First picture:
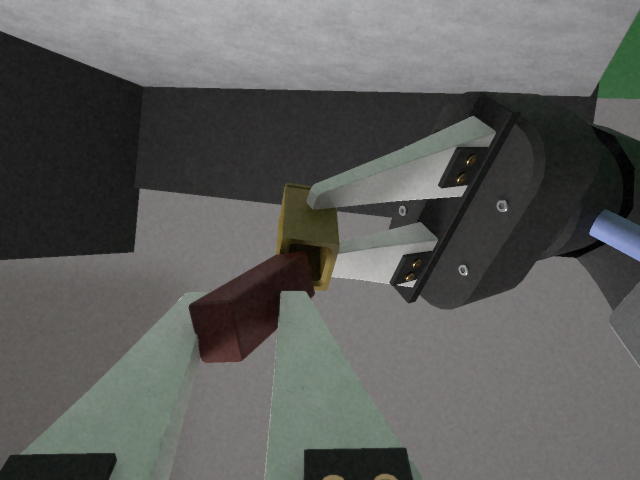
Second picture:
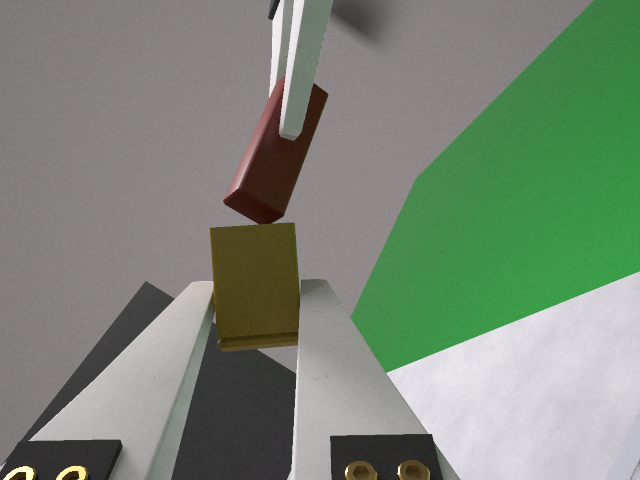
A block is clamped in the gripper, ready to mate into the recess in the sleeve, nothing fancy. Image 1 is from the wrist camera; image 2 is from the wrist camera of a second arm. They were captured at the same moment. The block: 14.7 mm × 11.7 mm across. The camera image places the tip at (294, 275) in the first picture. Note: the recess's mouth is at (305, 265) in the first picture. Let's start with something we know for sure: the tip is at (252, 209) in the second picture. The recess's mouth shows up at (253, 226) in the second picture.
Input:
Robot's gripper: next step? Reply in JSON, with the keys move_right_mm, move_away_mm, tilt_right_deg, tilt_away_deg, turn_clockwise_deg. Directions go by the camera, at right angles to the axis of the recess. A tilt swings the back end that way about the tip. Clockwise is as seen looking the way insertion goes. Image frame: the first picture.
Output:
{"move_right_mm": 3.5, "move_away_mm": 0.4, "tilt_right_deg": 22, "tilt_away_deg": 27, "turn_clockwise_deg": 27}
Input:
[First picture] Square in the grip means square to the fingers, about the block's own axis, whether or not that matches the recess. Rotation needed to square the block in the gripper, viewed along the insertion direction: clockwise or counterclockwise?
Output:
Clockwise
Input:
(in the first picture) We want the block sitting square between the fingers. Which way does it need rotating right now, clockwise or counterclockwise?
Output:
It needs rotating clockwise, by 11°.
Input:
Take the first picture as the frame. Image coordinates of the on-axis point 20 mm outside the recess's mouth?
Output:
(305, 313)
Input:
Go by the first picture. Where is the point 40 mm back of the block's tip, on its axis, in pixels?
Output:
(230, 321)
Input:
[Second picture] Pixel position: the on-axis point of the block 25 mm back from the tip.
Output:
(280, 141)
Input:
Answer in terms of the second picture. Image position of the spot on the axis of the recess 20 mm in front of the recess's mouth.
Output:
(248, 151)
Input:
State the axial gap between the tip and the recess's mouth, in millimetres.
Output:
4.7 mm
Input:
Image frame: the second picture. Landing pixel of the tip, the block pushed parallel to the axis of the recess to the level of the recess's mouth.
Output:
(253, 227)
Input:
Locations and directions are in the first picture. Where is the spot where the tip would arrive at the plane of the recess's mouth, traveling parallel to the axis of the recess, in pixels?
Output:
(294, 264)
